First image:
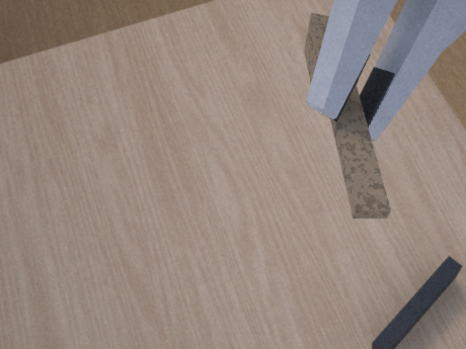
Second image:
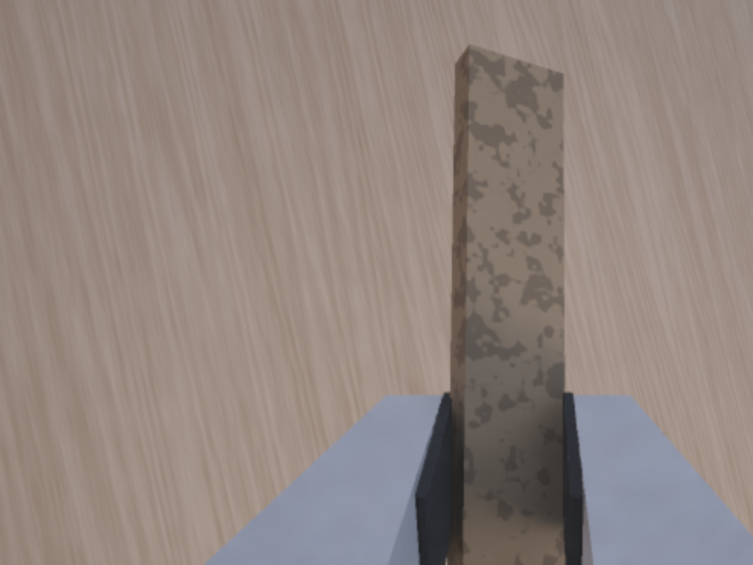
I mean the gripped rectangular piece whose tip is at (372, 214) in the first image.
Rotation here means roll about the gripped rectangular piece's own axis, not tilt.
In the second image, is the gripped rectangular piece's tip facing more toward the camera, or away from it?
away

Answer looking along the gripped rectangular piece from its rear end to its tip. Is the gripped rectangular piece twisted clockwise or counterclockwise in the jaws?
clockwise

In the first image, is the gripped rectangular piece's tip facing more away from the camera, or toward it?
toward
